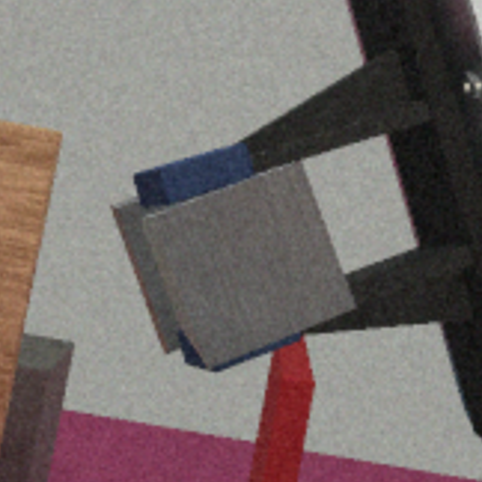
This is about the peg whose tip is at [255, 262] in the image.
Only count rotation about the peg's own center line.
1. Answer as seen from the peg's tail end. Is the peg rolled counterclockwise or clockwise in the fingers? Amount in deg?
clockwise, 4 degrees
